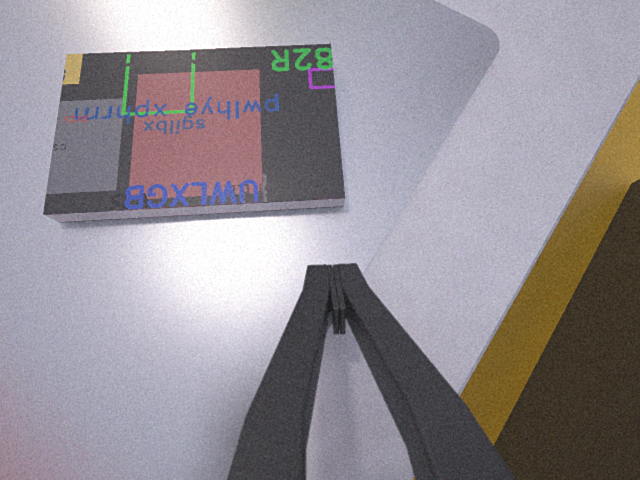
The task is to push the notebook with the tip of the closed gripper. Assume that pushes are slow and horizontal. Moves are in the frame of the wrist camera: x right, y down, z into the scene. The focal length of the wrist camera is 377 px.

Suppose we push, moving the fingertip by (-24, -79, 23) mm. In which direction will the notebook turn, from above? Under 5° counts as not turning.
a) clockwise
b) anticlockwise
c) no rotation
b
